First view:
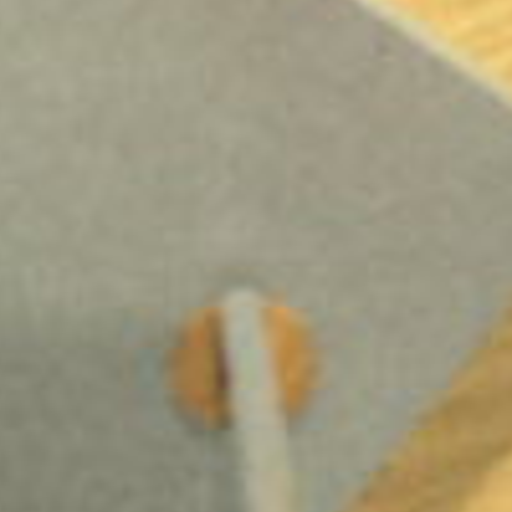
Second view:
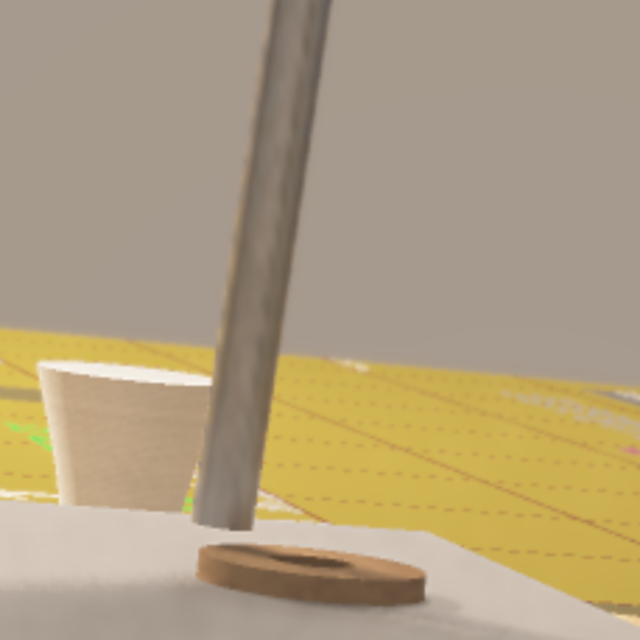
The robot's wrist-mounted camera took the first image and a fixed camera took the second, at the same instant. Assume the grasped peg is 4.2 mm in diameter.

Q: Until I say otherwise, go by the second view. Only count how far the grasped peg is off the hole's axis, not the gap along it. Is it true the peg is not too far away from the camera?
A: No
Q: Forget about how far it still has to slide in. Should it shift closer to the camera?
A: Yes
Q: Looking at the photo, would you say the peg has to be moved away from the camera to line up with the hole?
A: No
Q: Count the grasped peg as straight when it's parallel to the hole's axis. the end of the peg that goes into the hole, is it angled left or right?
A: left
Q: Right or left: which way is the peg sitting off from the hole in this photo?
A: left
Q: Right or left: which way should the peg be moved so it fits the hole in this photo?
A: right
